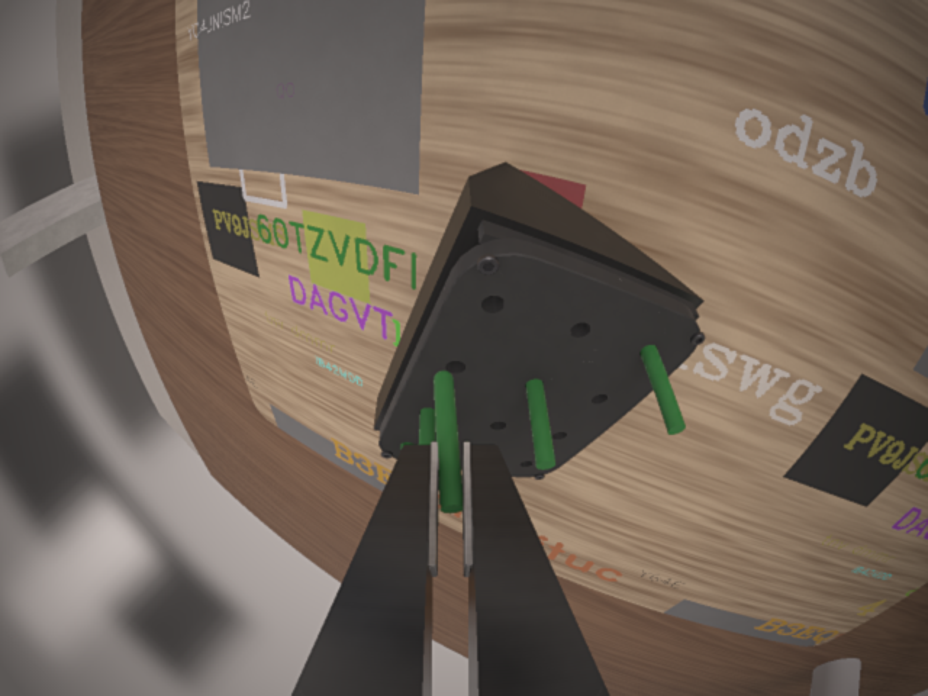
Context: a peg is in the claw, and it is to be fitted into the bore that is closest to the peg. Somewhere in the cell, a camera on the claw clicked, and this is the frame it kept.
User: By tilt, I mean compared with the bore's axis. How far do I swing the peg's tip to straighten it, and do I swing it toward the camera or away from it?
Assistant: 3°, toward the camera
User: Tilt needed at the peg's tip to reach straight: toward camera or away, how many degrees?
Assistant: Toward, 3°
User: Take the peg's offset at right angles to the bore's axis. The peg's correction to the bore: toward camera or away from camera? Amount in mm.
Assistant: Away from camera, 2.3 mm.
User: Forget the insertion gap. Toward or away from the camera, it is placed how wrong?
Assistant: Too much toward the camera
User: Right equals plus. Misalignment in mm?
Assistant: -3.7 mm
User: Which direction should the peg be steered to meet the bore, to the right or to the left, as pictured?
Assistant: It should be steered to the right.
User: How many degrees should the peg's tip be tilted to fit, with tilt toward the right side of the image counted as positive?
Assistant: 3°
